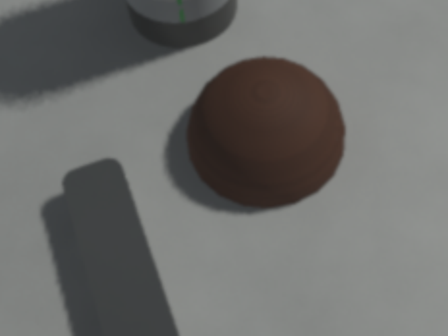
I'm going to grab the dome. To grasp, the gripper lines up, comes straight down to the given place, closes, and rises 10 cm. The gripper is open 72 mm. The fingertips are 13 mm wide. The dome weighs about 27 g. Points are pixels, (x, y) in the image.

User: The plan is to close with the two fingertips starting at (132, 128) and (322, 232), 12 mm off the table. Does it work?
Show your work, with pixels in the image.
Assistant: Way in: clear.
The fingers overlap it by 7 mm from their tips.
They meet a corner or a slope.
That's too steep for friction to hold.
Answer: No
